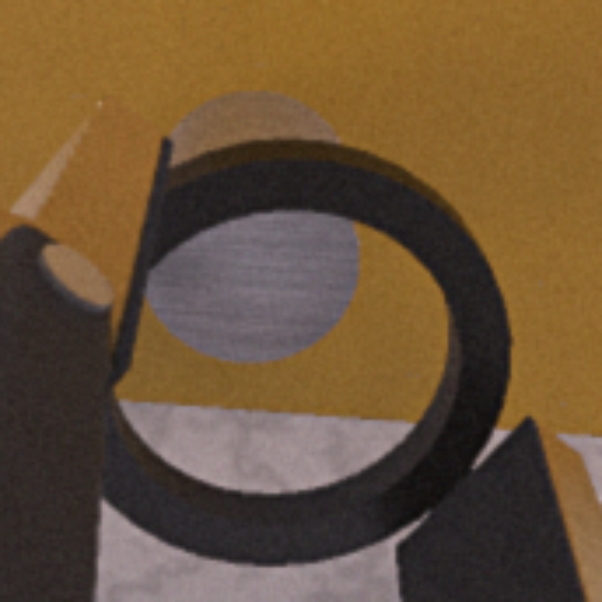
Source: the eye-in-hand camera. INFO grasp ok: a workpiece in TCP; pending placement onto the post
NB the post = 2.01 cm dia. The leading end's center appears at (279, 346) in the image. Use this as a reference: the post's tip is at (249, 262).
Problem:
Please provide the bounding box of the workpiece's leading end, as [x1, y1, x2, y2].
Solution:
[55, 138, 499, 533]
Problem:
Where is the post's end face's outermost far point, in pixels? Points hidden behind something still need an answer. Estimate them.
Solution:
(246, 362)
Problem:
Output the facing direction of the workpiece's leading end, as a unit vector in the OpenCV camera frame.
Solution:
[-0.10, -0.41, 0.91]
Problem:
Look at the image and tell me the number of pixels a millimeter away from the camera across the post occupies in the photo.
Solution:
10.2
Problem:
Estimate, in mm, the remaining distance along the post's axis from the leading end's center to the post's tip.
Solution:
16 mm
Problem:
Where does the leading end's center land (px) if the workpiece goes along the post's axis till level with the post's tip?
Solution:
(280, 275)
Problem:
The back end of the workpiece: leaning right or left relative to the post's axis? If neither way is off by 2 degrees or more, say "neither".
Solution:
right
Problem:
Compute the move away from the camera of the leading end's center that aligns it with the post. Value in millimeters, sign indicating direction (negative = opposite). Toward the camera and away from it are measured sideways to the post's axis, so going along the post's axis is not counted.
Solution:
-1
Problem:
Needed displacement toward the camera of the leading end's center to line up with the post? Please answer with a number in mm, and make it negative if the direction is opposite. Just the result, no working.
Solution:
1
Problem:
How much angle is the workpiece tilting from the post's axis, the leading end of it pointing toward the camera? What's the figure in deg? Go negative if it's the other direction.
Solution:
3
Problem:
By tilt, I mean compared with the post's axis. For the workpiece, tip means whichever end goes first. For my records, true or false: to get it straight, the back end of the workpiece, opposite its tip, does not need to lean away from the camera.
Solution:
True
